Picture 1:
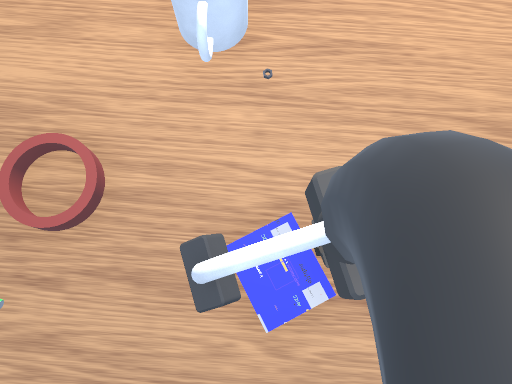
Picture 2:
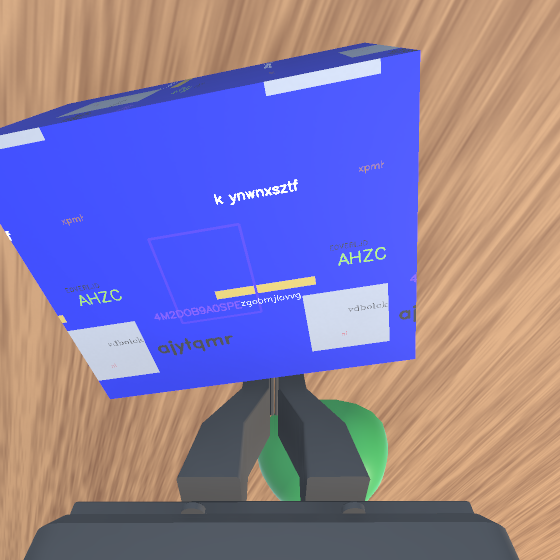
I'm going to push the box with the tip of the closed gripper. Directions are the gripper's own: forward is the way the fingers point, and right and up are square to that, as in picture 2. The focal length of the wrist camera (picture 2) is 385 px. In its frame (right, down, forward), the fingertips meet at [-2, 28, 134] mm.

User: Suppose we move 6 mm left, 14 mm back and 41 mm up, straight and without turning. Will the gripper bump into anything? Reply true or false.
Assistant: true
